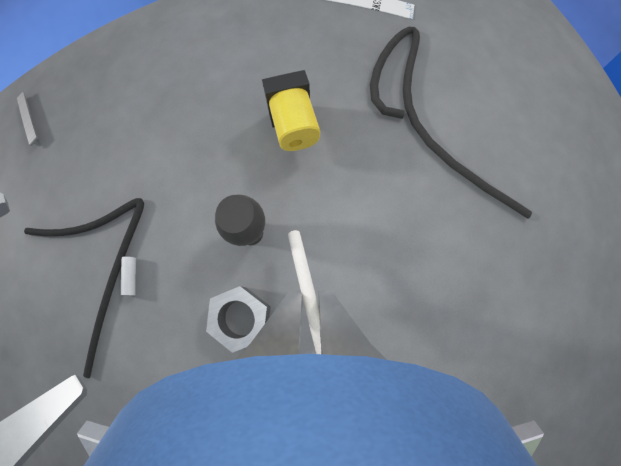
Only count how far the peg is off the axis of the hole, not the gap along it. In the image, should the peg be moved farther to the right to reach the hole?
Yes
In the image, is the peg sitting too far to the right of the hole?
No
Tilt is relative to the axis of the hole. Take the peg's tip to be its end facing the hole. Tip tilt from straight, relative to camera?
14.5° away from the camera.
